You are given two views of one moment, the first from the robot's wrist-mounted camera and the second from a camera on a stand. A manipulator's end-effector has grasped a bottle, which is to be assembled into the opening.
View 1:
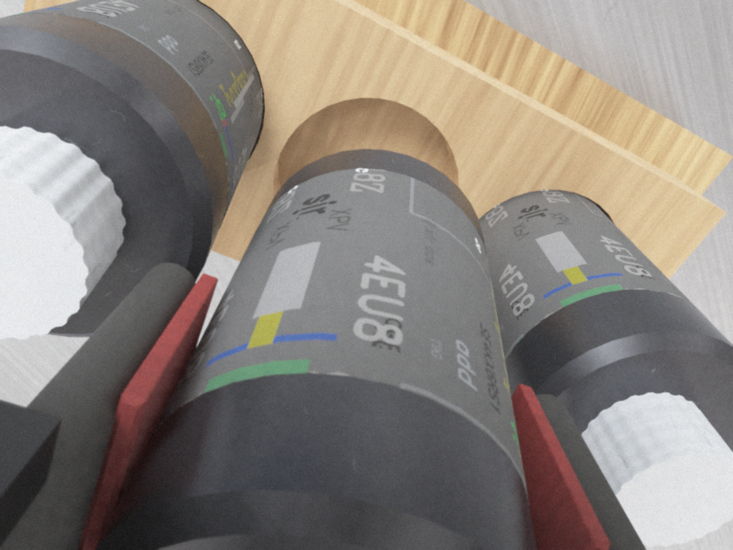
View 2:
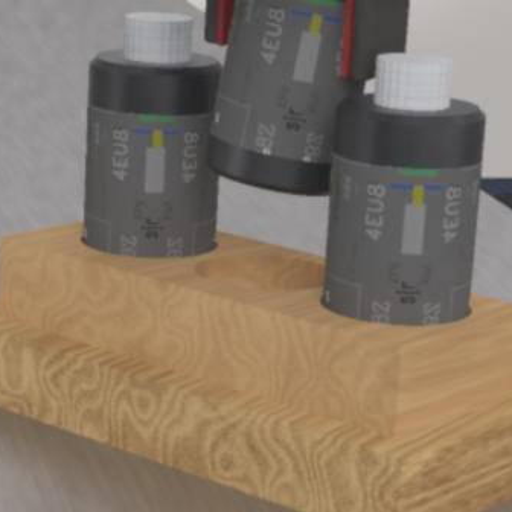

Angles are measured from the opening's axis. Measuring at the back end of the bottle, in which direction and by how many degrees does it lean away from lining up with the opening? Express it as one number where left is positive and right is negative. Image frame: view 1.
+8°
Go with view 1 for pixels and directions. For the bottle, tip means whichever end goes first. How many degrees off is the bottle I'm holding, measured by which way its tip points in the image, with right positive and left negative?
8°
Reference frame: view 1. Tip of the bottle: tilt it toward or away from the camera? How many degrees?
Away, 2°
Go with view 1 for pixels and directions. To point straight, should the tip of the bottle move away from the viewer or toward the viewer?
away
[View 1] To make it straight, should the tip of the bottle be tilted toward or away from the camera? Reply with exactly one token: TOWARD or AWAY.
AWAY
